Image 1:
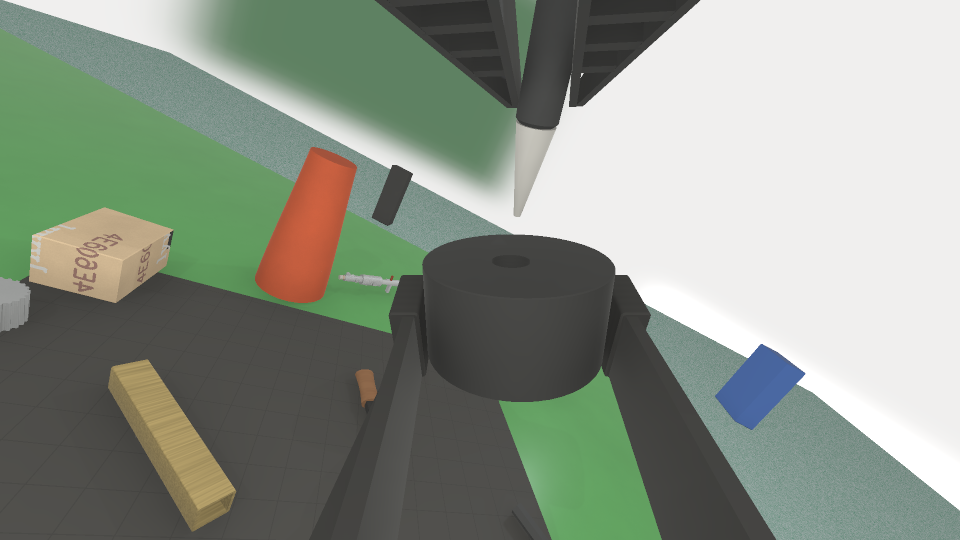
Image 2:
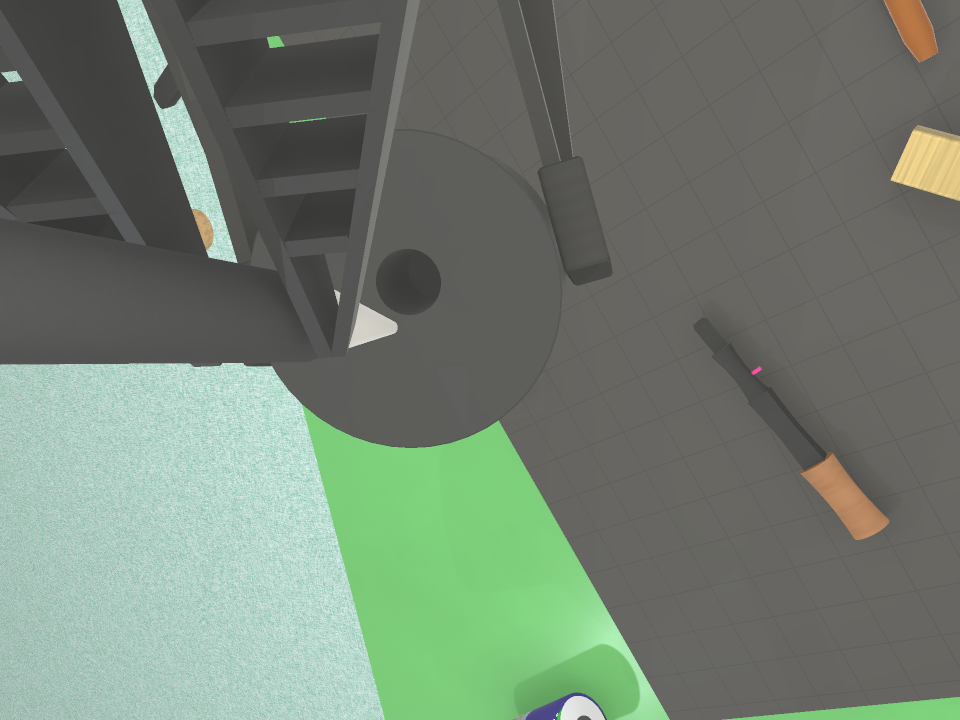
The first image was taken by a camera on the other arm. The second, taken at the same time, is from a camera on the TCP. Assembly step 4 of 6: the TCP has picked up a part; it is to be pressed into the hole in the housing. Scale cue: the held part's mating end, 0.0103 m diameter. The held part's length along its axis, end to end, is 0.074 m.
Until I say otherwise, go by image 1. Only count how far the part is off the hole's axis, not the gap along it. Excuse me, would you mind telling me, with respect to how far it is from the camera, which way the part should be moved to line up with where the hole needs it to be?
Nearer the camera

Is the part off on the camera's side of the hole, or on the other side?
the other side

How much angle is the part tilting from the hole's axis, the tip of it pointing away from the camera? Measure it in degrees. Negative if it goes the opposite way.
14

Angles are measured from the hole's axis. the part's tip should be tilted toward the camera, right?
yes

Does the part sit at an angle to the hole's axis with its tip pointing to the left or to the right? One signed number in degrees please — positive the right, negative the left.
-9

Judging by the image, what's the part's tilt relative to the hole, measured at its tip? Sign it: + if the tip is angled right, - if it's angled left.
-9°
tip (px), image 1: [517, 215]
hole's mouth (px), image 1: [511, 261]
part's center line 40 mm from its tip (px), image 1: [550, 56]
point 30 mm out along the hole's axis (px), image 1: [514, 150]
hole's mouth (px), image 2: [408, 282]
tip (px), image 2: [391, 327]
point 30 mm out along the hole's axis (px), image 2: [358, 306]
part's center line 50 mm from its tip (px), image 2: [166, 307]
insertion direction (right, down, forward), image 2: [0.13, -0.21, 0.97]
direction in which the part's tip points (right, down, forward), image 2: [0.32, -0.01, 0.95]
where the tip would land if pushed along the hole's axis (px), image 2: [408, 316]
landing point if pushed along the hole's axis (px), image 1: [515, 254]

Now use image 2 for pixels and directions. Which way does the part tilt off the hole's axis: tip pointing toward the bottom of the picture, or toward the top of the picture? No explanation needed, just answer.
down
